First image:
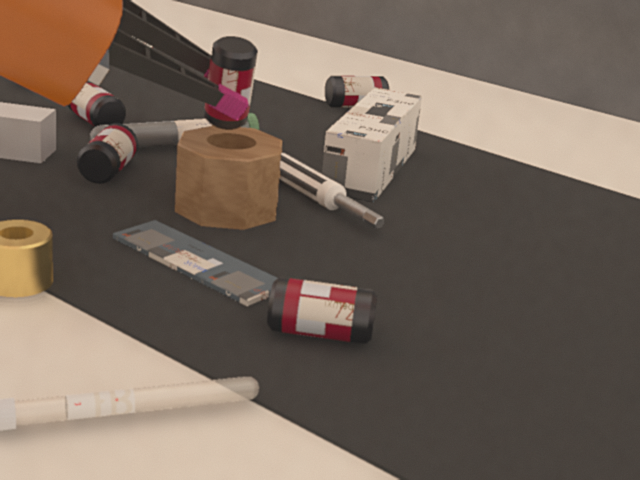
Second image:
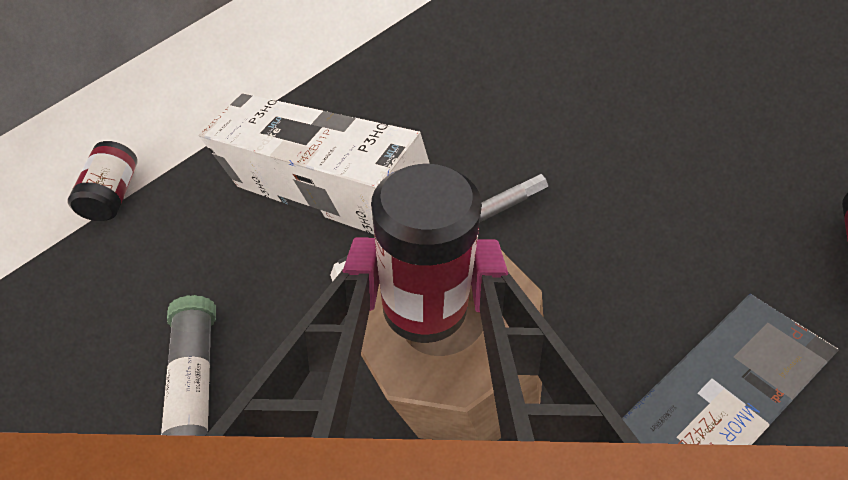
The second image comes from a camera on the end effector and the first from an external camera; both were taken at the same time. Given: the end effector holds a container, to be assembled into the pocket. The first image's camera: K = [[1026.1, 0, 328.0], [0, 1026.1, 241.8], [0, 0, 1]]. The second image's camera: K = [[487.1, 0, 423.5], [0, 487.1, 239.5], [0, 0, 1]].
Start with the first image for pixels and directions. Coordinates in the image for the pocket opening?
(231, 141)
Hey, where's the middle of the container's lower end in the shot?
(225, 120)
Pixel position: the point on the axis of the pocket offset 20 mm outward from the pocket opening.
(233, 103)
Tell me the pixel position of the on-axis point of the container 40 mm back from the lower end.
(235, 49)
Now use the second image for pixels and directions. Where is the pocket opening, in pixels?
(442, 313)
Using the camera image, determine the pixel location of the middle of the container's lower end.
(424, 308)
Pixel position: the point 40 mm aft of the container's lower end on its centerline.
(426, 204)
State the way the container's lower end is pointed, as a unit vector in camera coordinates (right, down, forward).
[-0.01, 0.63, 0.77]
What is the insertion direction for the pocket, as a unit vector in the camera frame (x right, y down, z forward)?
[0.22, 0.59, 0.77]
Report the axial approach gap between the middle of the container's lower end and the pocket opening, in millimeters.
9.9 mm
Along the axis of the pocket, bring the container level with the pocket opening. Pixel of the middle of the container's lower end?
(432, 325)
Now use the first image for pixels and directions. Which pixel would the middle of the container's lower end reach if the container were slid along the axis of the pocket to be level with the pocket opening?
(224, 139)
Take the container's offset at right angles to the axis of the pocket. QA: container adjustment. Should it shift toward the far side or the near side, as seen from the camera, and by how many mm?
Near side, 2.4 mm
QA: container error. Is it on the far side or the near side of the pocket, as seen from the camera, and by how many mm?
Far side, 2.4 mm
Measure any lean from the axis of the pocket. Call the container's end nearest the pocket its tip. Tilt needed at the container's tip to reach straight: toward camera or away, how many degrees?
Toward, 13°
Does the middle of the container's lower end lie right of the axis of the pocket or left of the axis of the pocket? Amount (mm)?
left, 3.9 mm
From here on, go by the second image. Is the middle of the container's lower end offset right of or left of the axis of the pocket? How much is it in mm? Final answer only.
left, 4.0 mm
